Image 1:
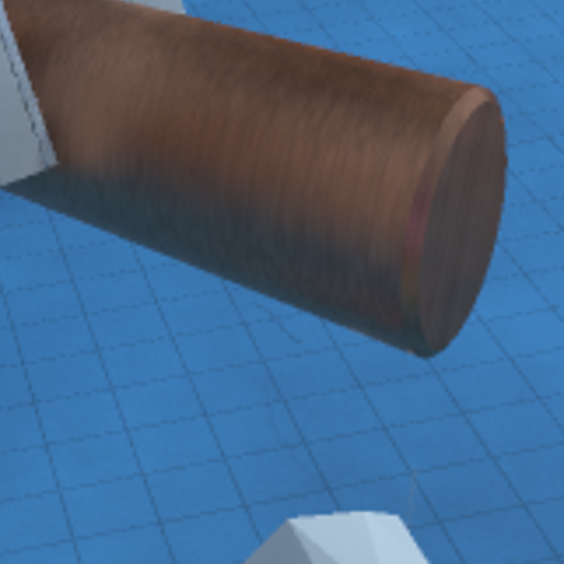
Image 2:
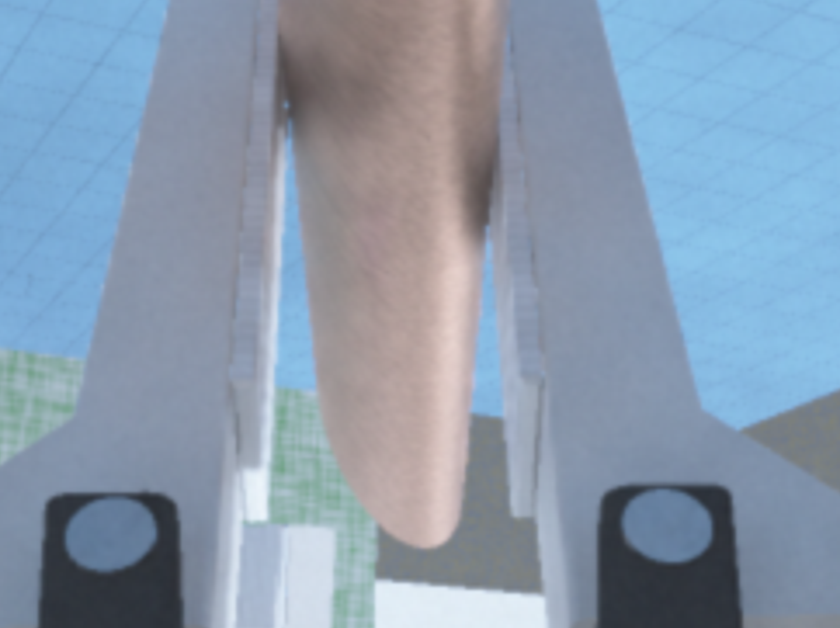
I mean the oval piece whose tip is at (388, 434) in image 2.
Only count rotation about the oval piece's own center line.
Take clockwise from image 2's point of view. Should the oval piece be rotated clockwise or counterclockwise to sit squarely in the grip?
clockwise

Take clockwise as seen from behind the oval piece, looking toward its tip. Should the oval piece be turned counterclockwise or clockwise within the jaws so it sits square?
clockwise

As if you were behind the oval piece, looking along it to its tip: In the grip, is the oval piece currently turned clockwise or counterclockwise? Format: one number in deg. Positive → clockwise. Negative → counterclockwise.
-21
